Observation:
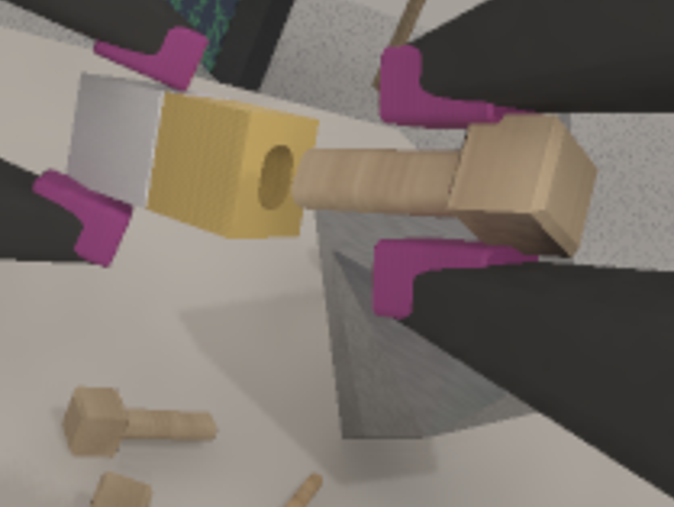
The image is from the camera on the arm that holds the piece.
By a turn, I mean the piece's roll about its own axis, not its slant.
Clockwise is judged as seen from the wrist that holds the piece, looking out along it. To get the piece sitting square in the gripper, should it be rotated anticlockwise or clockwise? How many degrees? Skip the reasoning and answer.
anticlockwise, 26°

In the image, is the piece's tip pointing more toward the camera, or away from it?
away
